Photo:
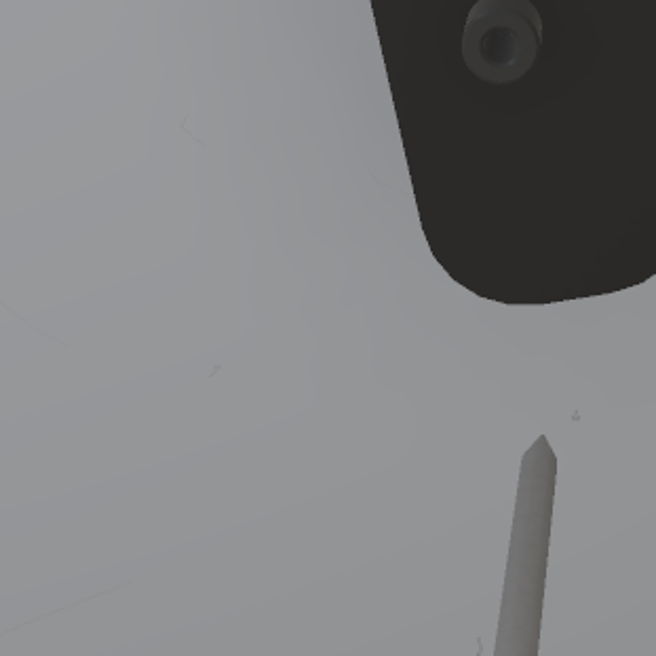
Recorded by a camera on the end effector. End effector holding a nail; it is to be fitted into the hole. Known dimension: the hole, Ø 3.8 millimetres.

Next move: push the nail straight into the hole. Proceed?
Not yet. Tilt the nail's rear end 2.2° to the right, pivoting on its tip. Shift the nail 7 mm to the left and 8 mm toward the viewer. Then push it straight in.
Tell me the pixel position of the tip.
(542, 436)
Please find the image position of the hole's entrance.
(500, 47)
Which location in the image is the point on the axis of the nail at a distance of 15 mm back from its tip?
(527, 556)
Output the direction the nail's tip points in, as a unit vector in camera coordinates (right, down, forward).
[0.13, -0.38, 0.91]
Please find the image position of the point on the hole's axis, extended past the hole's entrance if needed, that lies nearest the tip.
(453, 325)
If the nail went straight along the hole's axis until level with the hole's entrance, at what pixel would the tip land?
(554, 119)
